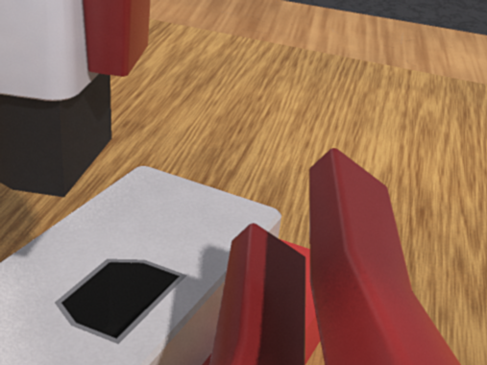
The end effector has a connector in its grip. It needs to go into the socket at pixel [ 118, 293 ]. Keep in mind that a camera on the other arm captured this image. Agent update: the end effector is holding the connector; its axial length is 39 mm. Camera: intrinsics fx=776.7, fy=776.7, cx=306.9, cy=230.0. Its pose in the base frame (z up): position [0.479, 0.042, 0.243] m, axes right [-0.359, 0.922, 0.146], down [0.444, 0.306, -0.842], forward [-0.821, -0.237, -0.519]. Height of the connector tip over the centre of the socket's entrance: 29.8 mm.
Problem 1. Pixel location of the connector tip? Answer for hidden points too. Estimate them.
(49, 161)
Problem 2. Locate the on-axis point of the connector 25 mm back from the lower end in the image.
(39, 15)
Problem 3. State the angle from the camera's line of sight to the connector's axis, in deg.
64°
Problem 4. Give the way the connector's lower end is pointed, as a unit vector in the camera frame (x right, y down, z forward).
[-0.11, 0.86, 0.51]
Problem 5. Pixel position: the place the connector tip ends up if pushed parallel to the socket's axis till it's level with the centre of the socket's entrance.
(53, 299)
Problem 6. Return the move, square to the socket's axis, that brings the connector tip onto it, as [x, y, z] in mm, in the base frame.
[-8.2, 9.0, 0.0]
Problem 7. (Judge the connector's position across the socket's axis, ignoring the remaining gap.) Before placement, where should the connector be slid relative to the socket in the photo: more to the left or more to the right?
It should be slid more to the right.
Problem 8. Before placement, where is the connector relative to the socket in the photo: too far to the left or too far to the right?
It's too far to the left.
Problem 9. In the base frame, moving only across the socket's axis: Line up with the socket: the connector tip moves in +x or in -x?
-x
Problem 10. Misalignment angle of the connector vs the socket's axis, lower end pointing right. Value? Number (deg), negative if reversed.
2
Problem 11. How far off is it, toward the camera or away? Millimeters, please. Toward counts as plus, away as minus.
+2 mm
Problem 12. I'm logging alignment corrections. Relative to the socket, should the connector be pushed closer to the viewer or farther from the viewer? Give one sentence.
It should be pushed farther from the viewer.
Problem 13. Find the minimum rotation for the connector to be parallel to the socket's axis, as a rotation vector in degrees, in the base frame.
[-2, 0, 0]
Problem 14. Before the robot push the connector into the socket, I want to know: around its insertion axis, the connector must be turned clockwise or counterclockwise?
Clockwise
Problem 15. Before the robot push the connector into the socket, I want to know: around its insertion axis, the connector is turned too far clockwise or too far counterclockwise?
Too far counterclockwise
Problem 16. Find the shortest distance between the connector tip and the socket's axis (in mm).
12 mm
